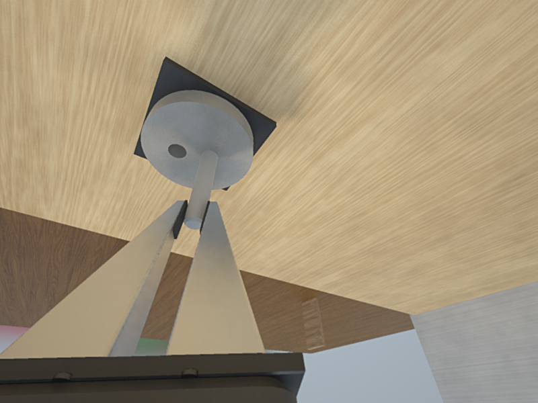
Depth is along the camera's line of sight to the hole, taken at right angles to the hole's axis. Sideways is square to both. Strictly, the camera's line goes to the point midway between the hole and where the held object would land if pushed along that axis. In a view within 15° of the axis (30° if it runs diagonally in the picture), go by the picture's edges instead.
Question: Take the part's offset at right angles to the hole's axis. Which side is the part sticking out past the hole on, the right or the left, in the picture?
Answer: right
